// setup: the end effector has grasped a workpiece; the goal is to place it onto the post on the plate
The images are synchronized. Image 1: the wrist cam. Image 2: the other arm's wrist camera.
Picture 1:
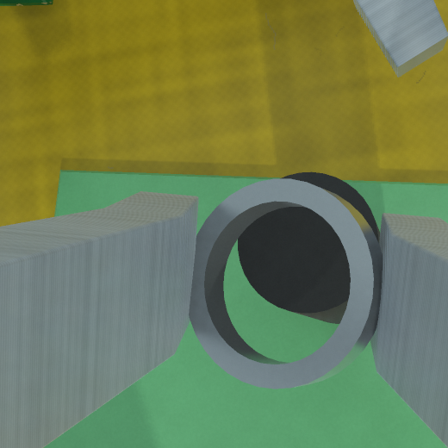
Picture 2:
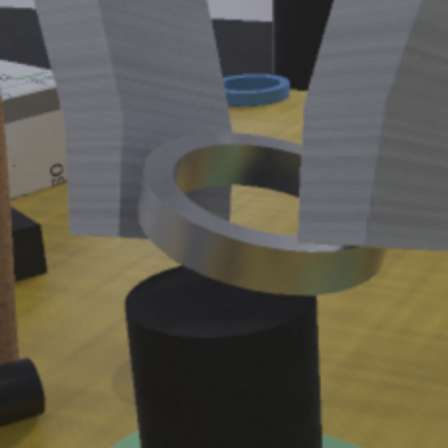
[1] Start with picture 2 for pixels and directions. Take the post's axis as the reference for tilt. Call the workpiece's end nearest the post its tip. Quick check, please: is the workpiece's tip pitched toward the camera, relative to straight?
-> No
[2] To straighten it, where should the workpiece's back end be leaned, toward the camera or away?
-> It should be leaned away from the camera.
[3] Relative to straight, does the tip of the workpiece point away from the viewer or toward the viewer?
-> away
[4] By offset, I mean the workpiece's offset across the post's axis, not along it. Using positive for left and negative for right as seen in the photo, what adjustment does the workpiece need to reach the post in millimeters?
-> +5.9 mm
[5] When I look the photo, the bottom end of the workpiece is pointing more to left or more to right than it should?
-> left
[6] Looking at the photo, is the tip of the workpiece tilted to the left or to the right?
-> To the left.
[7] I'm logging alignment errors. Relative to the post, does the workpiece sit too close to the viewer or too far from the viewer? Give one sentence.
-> It sits too far from the viewer.
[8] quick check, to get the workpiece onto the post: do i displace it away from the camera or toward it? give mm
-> toward the camera, 5.2 mm
